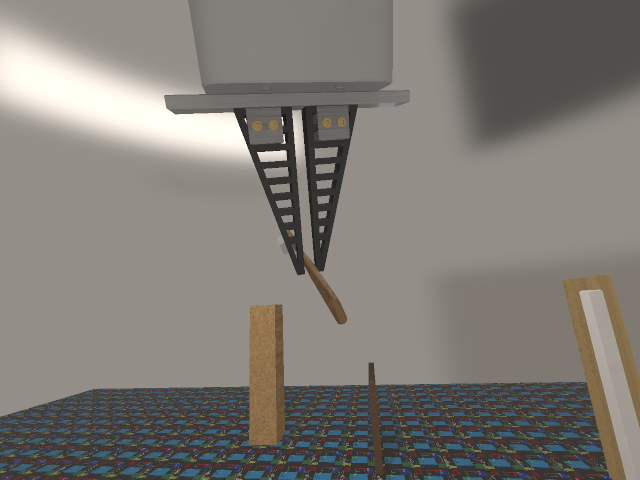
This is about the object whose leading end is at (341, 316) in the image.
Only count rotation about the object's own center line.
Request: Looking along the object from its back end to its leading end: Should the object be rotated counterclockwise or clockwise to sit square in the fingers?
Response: Counterclockwise

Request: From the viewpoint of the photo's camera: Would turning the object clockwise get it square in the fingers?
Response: Yes

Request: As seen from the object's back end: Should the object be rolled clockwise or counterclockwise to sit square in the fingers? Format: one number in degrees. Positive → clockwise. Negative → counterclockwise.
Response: -19

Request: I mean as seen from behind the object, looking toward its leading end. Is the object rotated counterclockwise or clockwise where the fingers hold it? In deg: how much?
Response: Clockwise, 19°
